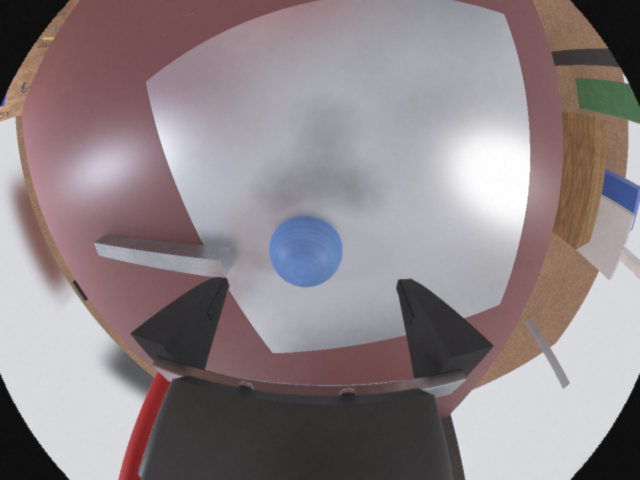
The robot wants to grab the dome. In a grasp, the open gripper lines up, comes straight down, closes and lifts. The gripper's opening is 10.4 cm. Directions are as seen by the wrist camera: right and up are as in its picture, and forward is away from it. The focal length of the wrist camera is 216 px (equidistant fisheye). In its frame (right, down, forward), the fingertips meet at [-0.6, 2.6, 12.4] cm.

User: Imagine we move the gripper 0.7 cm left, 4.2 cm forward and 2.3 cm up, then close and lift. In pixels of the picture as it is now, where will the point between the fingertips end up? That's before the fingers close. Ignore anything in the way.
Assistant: [302, 244]

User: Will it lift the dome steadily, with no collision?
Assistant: No
